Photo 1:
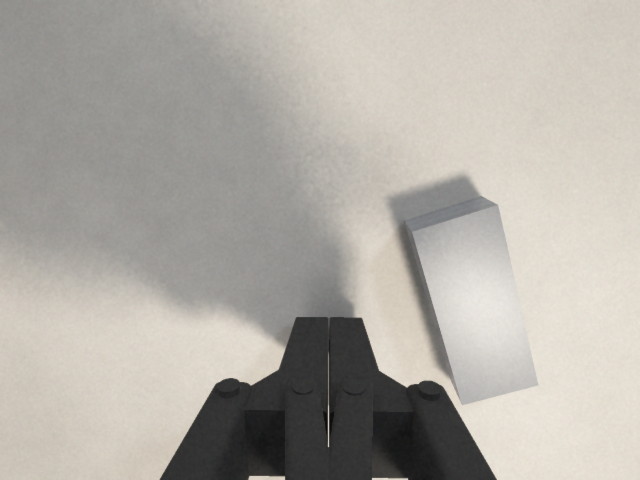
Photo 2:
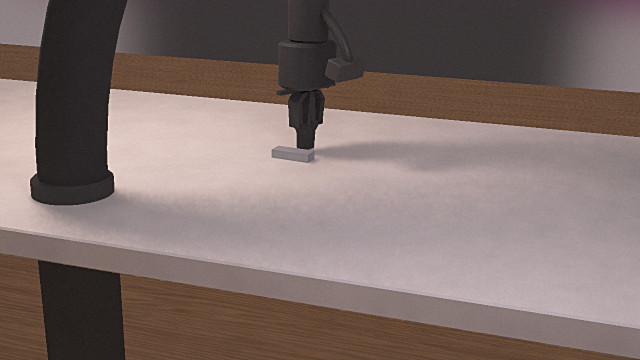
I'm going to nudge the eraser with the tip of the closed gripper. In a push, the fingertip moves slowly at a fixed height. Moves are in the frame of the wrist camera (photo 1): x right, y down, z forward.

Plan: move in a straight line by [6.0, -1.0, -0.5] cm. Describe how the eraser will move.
It slides, and turns counterclockwise by about 40° (seen from above).
